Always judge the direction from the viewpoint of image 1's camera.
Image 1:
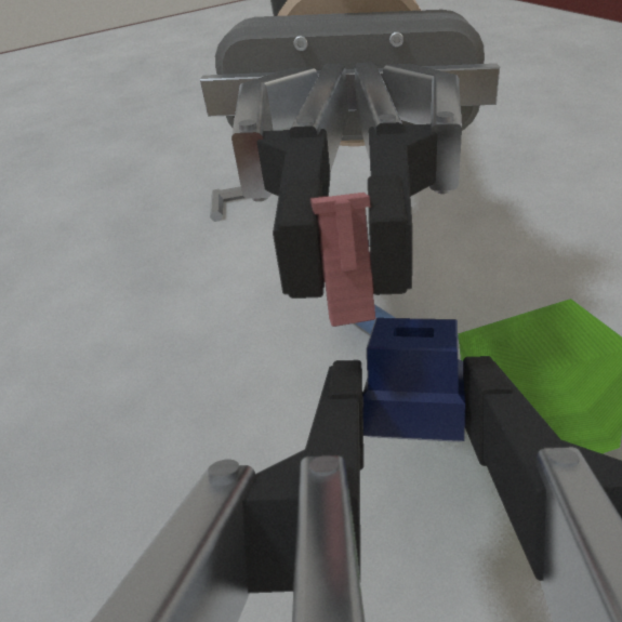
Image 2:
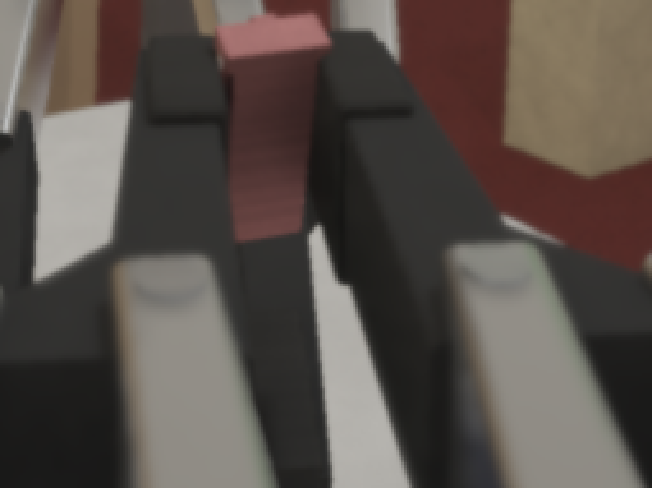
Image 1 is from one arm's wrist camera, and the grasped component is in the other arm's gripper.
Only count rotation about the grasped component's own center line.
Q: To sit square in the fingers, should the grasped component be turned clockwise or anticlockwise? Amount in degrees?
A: clockwise, 11.8°

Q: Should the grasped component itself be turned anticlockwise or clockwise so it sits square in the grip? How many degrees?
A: clockwise, 11.8°
